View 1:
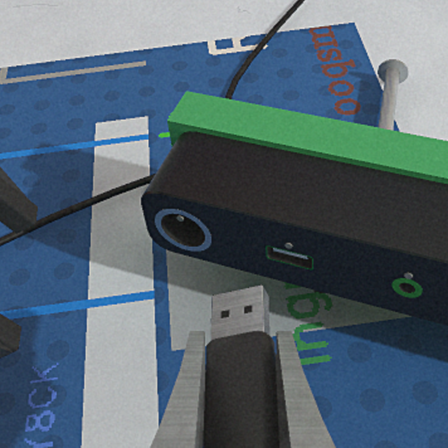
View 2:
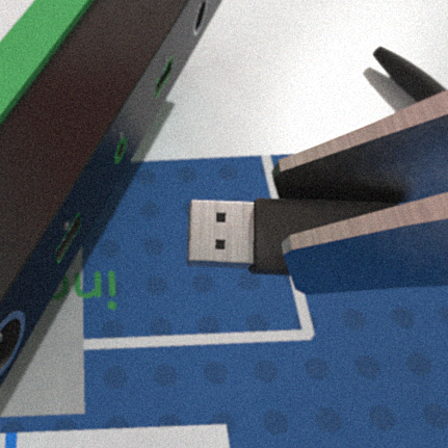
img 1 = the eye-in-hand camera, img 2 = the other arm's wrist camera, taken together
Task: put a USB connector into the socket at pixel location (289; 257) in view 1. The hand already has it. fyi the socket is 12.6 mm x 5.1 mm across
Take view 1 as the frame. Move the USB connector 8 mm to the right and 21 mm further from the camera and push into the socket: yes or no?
No. Tilt the USB connector's back end 20° to the left and 6° further from the camera, pivoting on its leading end. Roll it 15° clockwise, as seen from its back end. Then make that move, and guide it straight in.
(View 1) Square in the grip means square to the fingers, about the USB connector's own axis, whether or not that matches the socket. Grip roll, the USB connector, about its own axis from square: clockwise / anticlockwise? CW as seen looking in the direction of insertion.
Anticlockwise
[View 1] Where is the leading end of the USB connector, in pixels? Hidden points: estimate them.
[240, 295]
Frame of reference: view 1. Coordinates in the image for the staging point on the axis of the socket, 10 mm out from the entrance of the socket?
[277, 287]
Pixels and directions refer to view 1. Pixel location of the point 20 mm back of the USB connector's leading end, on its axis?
[240, 378]
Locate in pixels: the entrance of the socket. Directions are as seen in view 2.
[68, 238]
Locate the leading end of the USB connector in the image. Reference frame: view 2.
[188, 233]
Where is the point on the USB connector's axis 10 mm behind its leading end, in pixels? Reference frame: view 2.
[241, 235]
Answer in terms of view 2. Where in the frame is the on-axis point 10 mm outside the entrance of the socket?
[104, 252]
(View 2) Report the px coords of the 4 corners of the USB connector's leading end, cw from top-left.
[191, 199], [188, 260], [186, 266], [188, 208]
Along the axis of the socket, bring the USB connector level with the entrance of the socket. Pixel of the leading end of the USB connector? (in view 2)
[53, 183]
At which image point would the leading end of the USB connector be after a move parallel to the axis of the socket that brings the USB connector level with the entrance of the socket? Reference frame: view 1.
[281, 200]
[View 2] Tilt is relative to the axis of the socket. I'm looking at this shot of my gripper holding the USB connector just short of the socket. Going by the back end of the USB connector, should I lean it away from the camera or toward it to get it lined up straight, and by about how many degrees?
Toward the camera, 11°
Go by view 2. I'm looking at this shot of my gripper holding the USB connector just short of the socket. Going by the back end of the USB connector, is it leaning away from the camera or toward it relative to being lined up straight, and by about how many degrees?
Away from the camera, 11°
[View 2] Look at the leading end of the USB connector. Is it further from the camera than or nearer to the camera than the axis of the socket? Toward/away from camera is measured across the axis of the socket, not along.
Nearer
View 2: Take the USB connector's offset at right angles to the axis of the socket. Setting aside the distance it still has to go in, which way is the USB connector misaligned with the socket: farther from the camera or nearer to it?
Nearer
